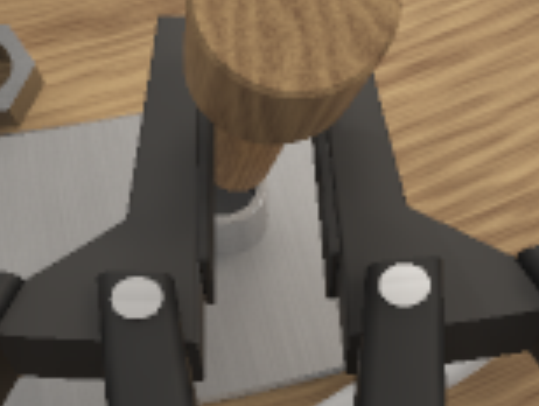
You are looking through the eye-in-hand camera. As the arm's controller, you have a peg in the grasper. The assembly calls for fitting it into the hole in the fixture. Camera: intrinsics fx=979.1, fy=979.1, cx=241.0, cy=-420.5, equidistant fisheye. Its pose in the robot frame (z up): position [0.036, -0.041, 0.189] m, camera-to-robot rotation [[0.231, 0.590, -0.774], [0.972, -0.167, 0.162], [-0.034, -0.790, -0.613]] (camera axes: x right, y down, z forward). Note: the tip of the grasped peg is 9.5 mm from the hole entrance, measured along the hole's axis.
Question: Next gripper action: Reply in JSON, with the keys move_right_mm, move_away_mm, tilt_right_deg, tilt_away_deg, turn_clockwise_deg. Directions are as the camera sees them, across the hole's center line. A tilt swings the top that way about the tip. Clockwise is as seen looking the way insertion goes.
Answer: {"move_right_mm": -2.9, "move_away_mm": -0.8, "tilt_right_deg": -4, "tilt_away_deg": 9, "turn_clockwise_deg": 0}
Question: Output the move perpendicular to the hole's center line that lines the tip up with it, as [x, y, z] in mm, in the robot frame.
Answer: [0.6, -3.0, 0.0]
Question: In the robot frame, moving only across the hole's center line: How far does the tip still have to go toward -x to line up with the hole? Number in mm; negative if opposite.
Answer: -1
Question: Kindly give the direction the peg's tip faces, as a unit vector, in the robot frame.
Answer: [-0.16, -0.06, -0.99]
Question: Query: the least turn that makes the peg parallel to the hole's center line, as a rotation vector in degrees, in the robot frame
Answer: [4, -9, 0]
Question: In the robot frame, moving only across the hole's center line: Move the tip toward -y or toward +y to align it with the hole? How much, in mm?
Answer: -y, 3 mm
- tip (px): x=237, y=159
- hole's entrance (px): x=222, y=183
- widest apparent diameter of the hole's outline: 70 px
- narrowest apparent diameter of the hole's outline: 62 px
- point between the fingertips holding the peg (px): x=258, y=41
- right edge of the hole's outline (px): x=257, y=178
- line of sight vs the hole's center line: 17.1°
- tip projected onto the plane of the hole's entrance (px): x=239, y=176
